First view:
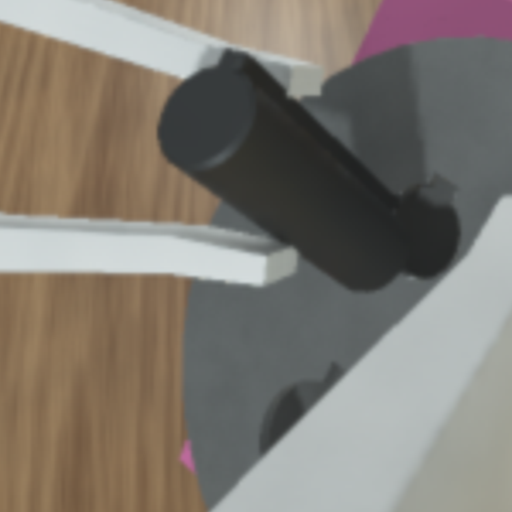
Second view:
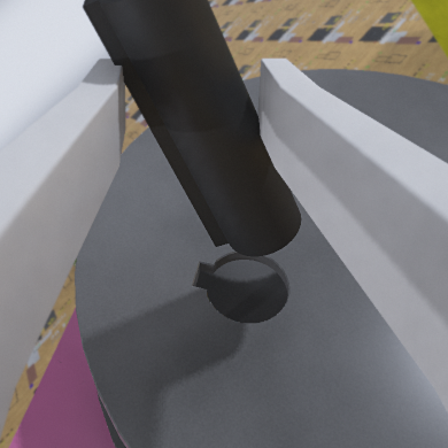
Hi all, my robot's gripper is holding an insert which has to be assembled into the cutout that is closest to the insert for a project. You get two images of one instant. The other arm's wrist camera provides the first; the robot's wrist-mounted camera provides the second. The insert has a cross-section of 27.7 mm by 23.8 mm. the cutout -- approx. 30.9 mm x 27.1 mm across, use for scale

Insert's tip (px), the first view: [370, 251]
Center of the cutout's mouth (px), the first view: [419, 232]
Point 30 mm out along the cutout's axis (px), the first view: [357, 230]
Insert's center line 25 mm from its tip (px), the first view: [331, 220]
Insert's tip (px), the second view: [264, 227]
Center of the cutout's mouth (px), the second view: [247, 284]
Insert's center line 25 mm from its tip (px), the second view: [235, 168]
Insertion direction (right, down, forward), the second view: [0.07, 0.79, 0.60]
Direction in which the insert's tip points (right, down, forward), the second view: [0.41, 0.79, 0.45]
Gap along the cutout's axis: 2.6 cm
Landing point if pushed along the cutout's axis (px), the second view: [261, 278]
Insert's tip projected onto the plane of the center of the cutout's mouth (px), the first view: [422, 251]

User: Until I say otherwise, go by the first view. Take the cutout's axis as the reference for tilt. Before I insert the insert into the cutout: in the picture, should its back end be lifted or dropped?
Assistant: Dropped

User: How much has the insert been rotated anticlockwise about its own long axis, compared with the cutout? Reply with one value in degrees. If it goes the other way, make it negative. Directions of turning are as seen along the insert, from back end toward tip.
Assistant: 17

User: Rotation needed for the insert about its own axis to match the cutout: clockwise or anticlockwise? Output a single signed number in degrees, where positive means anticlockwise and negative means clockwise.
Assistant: -17

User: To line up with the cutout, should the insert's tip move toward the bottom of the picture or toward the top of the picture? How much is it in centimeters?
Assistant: 0.5 cm up

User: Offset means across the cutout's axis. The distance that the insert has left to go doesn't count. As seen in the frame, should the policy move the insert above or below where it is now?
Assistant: Above

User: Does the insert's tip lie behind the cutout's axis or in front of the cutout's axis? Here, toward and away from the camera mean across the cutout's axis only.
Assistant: In front

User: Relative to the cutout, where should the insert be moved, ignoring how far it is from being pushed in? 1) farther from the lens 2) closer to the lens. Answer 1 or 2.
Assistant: 1

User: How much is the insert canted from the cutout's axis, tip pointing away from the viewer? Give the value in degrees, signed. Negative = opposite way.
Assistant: 11

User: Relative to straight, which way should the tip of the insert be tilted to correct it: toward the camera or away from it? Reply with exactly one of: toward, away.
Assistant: toward

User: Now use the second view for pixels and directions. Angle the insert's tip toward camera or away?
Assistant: away

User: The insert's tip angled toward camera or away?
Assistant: toward
